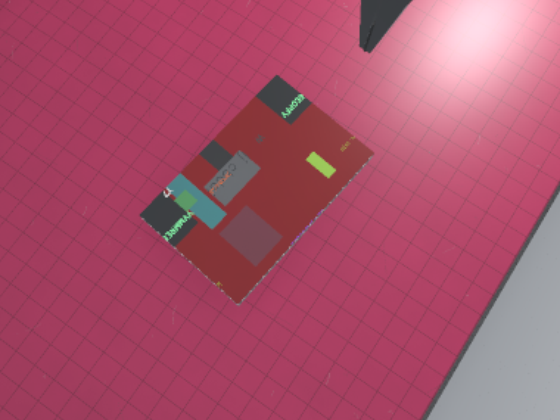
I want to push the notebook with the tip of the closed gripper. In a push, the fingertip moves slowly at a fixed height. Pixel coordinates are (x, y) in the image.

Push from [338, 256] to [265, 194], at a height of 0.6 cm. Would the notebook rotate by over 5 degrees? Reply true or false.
false
